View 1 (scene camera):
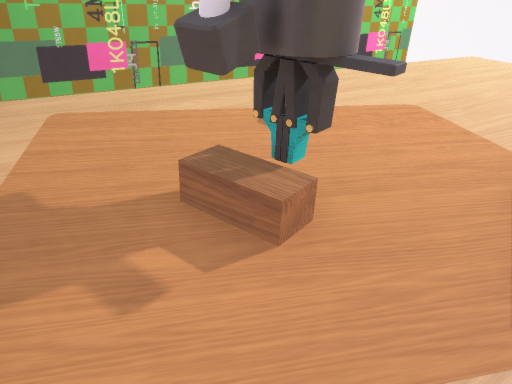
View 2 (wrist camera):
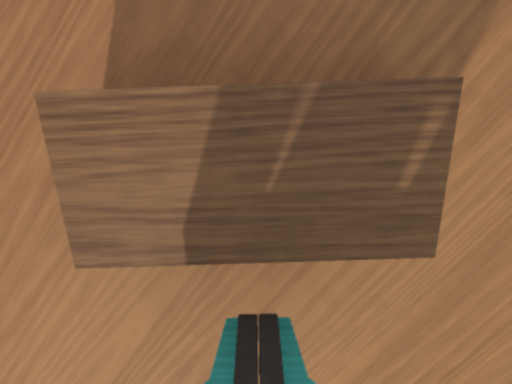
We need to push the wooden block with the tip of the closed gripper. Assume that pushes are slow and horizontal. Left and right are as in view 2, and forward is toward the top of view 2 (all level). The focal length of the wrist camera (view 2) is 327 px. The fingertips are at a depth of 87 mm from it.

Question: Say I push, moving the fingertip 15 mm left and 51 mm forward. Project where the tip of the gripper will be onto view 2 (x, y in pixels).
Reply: [188, 155]

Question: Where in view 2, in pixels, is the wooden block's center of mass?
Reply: [251, 164]

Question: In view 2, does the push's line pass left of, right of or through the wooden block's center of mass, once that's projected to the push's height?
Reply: Left of it

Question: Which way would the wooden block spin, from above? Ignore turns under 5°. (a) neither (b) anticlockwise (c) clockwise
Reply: c
